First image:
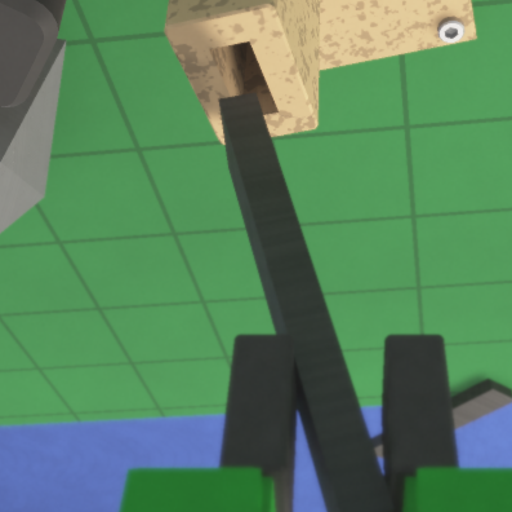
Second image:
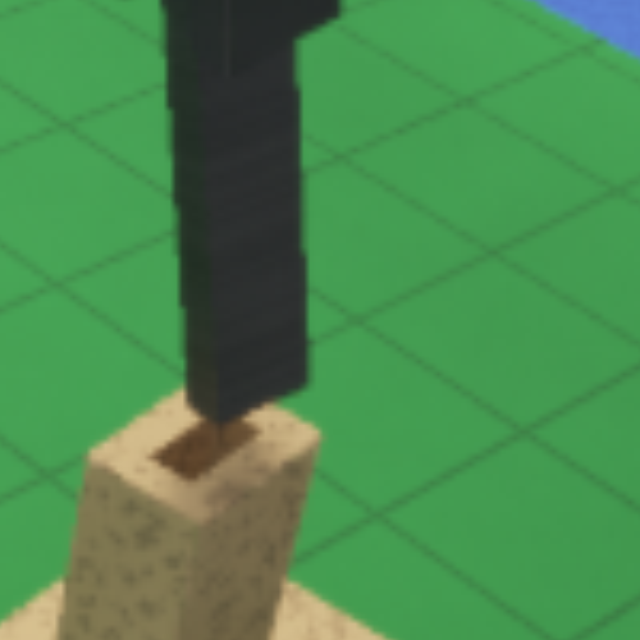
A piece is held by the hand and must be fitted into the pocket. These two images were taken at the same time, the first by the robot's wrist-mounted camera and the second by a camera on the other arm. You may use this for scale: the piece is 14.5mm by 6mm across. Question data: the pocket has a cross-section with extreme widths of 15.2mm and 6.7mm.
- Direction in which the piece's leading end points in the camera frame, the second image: [0.11, 0.87, 0.47]
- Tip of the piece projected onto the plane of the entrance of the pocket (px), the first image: (242, 105)
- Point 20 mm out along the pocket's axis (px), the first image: (237, 174)
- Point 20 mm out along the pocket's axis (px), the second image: (234, 312)
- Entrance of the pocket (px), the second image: (206, 443)
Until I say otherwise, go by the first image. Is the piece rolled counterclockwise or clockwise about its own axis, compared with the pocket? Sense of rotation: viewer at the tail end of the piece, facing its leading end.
Clockwise
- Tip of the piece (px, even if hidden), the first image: (240, 127)
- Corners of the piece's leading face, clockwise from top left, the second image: (197, 414), (277, 379), (300, 391), (220, 426)
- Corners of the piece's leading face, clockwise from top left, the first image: (223, 98), (250, 94), (256, 154), (231, 159)
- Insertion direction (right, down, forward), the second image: [-0.09, 0.77, 0.63]
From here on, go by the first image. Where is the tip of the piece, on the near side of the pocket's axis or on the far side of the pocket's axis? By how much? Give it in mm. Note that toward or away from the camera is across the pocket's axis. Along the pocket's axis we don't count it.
Far side, 5 mm
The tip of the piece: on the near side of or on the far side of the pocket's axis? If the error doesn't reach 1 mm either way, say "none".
Far side
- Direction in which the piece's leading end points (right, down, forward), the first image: [-0.26, -0.79, 0.56]
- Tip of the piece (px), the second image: (249, 403)
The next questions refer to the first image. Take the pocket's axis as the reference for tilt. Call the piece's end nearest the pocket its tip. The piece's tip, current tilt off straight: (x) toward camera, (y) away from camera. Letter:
y
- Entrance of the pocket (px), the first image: (245, 82)
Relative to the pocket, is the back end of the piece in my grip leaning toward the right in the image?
Yes
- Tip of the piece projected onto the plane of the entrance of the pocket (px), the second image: (242, 435)
